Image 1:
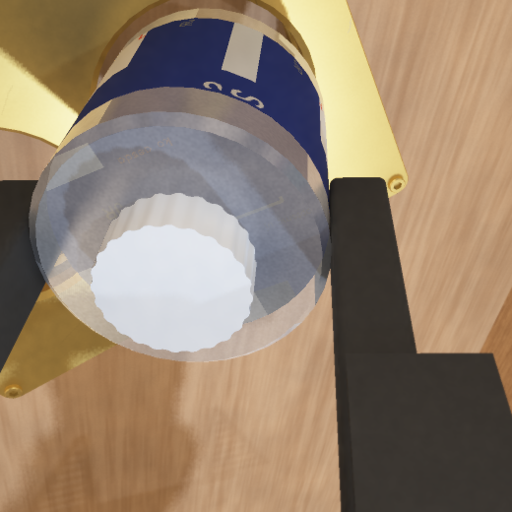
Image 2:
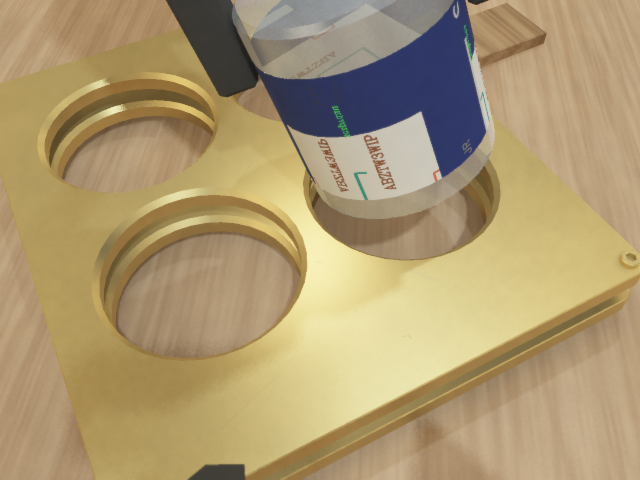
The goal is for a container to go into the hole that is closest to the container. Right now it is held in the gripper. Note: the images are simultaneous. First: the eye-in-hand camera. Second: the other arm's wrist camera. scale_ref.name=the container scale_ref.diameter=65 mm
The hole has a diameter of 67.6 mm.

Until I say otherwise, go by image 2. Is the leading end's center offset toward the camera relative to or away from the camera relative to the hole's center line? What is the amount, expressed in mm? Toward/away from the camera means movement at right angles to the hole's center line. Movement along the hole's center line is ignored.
away, 2.0 mm

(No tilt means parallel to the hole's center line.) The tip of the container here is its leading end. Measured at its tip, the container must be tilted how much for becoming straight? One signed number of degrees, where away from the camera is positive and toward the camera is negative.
+2°

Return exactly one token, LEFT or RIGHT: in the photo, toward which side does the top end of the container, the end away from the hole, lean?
LEFT
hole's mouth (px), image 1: (208, 106)
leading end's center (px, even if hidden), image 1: (216, 120)
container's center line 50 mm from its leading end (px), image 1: (194, 206)
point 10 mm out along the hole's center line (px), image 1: (215, 122)
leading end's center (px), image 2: (402, 155)
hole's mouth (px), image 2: (400, 182)
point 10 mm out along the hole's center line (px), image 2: (402, 162)
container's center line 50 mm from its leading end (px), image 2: (358, 33)
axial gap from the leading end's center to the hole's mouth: 11.9 mm
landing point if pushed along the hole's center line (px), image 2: (399, 178)
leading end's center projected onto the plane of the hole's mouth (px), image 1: (207, 101)
